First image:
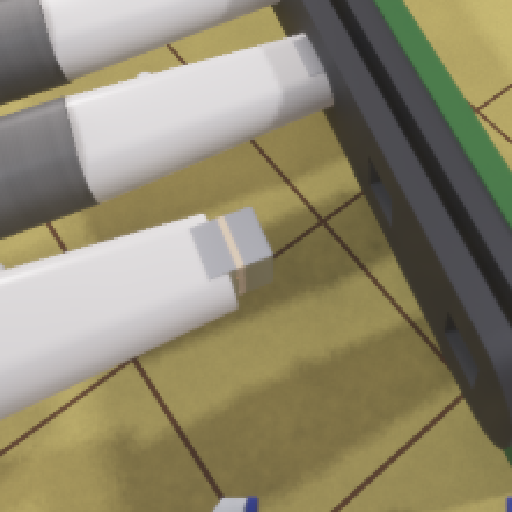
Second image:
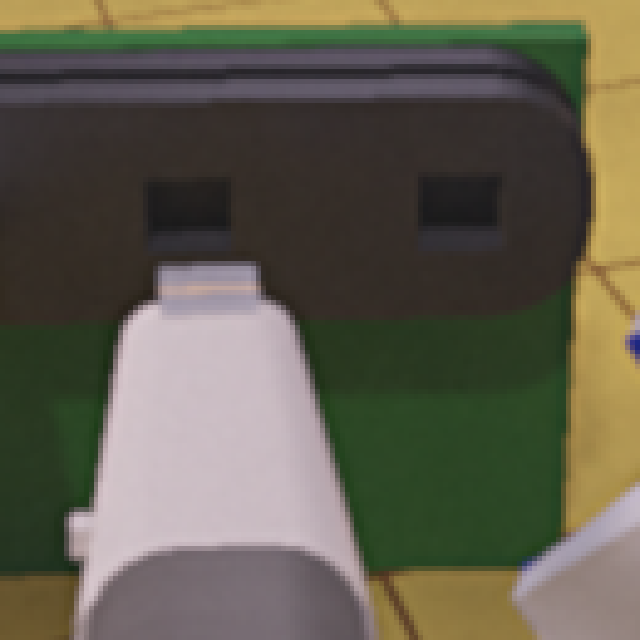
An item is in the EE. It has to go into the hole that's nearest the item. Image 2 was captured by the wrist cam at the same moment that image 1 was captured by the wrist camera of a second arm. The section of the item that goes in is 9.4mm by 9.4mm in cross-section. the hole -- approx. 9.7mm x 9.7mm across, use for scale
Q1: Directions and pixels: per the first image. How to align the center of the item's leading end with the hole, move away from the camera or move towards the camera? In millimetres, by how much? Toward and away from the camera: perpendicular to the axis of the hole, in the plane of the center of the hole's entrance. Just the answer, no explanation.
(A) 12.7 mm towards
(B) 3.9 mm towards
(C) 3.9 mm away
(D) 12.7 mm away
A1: C
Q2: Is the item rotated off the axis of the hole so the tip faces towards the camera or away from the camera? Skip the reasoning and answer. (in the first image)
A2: away
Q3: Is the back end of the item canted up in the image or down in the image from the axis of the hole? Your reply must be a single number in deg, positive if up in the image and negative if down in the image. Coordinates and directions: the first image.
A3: +1
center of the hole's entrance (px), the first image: [380, 192]
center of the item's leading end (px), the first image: [262, 244]
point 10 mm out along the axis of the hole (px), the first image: [326, 213]
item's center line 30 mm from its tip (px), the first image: [71, 315]
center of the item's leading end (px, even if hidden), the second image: [207, 307]
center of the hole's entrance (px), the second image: [187, 216]
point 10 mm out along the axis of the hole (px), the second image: [184, 267]
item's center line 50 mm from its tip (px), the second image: [224, 616]
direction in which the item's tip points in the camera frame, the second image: [-0.04, -0.25, 0.97]
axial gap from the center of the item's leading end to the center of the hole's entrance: 22.0 mm
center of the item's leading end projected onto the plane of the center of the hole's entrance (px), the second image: [210, 192]
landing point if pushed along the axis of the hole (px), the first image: [386, 195]
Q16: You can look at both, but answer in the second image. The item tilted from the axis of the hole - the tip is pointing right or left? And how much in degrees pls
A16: left, 2°
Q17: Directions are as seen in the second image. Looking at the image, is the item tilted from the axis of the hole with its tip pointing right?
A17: no
